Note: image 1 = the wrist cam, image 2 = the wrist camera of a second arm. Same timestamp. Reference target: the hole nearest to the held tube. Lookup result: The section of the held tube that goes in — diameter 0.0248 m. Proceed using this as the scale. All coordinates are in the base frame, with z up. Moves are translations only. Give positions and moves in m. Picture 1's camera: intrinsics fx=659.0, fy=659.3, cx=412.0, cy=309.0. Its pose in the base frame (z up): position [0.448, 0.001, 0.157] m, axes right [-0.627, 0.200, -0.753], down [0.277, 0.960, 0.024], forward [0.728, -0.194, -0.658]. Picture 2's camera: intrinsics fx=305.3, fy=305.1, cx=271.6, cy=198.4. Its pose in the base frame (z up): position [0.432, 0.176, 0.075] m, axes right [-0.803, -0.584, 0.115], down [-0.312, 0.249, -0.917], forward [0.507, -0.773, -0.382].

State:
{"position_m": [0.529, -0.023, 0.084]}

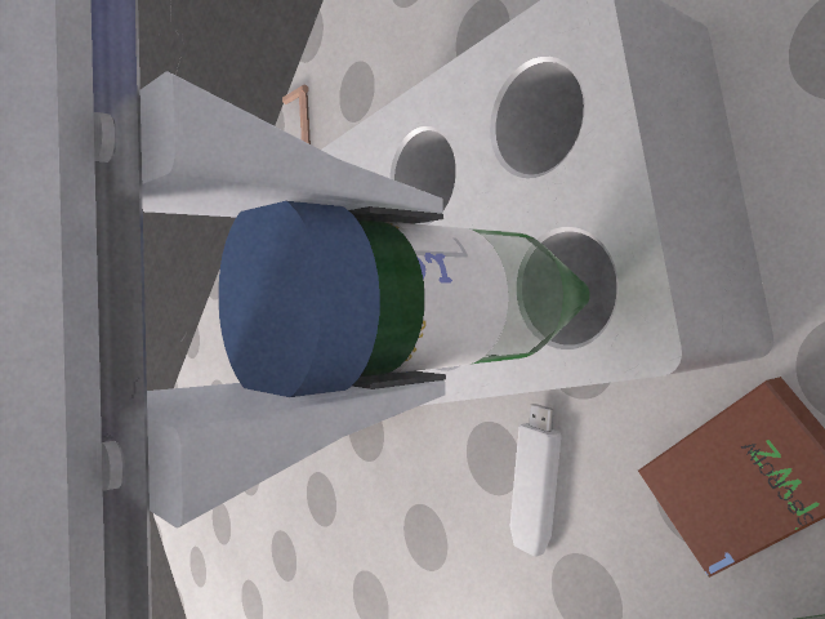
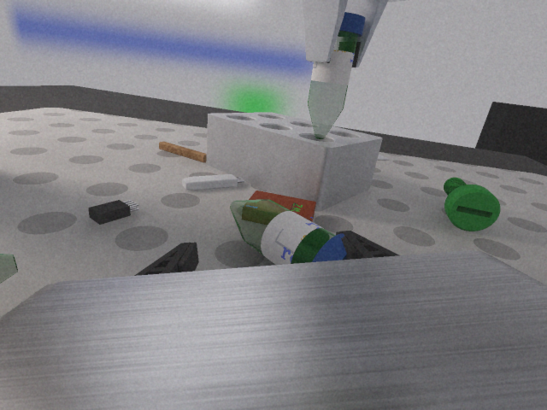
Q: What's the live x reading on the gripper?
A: 0.529 m
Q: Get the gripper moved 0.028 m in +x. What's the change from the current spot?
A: [0.028, 0.000, 0.000]
